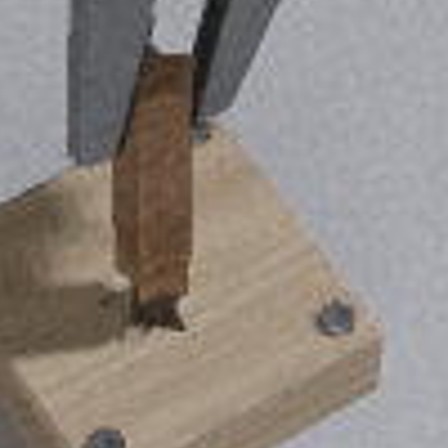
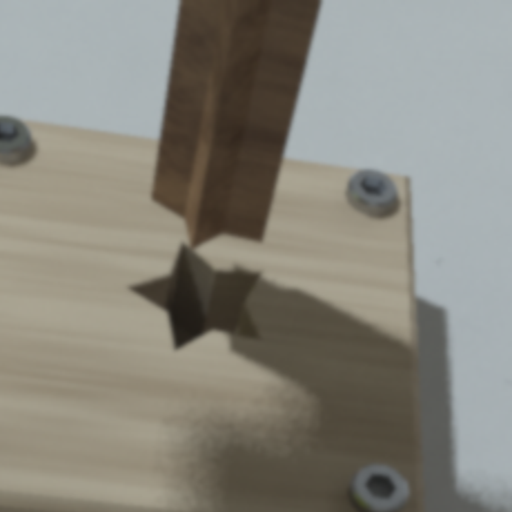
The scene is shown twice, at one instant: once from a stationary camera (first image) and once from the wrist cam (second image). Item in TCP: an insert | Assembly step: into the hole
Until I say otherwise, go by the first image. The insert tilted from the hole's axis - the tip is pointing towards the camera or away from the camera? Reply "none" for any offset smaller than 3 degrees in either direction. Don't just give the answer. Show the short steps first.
If it were straight, the insert would be seen about 31° from end-on
It's seen about 31° from end-on
Its tail end leans 31 - 31 = 0°
Answer: none
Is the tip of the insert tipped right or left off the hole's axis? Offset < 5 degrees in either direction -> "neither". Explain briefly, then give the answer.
Tip at (156, 273)
50 mm back along its center line: (154, 91)
If it were straight, that would be at (154, 91)
The difference has a component of 0.0 px left
At about 7.04 px/mm, that's 0.0 / 7.04 = 0.0 mm
Its tail end leans asin(0.0 / 50) = 0° that way
Answer: neither
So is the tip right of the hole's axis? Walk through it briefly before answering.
Tip at (156, 273), hole at (147, 303)
Gap along the axis ≈ 11.6 mm
Pushed straight in, it lands at (157, 311)
Its miss has a component of 9.6 px right
Scale that way ≈ 6.24 px/mm
Offset = 9.6 / 6.24 = 1.5 mm
Answer: yes
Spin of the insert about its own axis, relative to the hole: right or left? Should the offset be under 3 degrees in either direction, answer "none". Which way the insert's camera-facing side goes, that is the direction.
none
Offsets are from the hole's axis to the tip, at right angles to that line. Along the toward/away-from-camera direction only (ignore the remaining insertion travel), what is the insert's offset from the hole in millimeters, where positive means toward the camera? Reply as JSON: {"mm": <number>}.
{"mm": 1.5}
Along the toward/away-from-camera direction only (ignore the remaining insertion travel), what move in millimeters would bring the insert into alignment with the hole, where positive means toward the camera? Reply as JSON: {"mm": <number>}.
{"mm": -1.5}
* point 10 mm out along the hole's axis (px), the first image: (146, 270)
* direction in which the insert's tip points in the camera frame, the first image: [-0.04, 0.44, 0.90]
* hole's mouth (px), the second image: (202, 297)
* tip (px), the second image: (212, 210)
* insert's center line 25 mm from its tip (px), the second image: (251, 15)
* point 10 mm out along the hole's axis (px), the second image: (215, 235)
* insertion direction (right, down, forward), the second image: [-0.18, 0.50, 0.85]
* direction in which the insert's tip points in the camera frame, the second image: [-0.18, 0.50, 0.85]
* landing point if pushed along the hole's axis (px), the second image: (198, 282)
